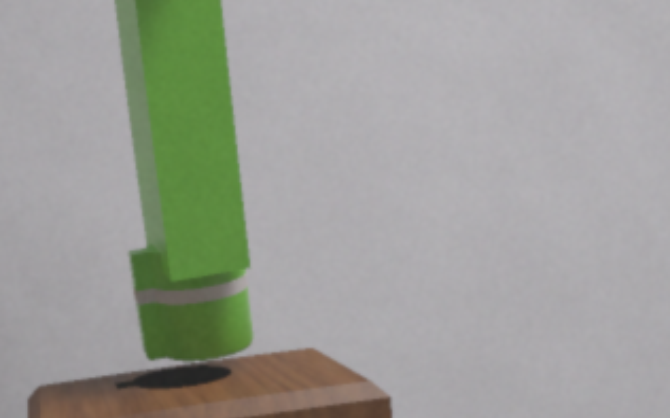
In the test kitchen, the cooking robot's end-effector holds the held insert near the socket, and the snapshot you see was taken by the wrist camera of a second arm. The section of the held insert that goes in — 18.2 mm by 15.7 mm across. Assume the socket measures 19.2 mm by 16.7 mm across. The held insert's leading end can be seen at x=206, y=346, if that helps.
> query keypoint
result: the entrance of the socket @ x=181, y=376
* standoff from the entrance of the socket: 4.1 mm
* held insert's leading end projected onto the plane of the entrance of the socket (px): x=209, y=370

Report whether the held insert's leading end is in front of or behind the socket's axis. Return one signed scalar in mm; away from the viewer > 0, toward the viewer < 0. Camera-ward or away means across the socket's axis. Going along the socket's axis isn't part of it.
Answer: 2.3

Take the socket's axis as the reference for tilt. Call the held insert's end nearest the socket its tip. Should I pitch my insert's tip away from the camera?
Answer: No.

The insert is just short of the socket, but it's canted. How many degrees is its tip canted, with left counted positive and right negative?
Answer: -2°

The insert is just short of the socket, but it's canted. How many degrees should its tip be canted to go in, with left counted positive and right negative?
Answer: +2°

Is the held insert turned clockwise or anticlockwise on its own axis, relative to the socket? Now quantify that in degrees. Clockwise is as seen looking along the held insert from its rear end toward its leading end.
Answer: 0°
